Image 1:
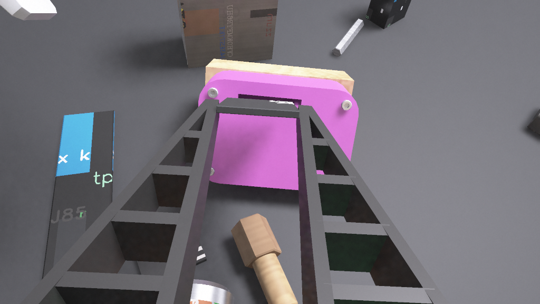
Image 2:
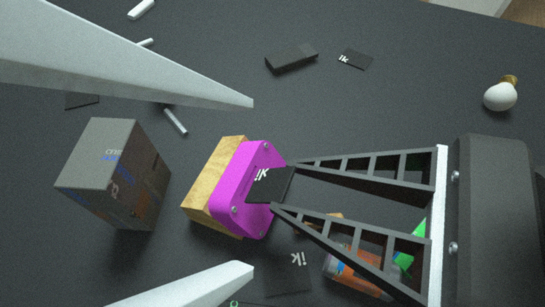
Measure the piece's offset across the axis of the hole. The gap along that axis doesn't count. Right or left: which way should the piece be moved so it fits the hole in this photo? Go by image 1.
right
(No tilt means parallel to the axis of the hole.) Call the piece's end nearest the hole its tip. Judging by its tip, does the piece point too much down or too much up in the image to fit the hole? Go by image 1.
down
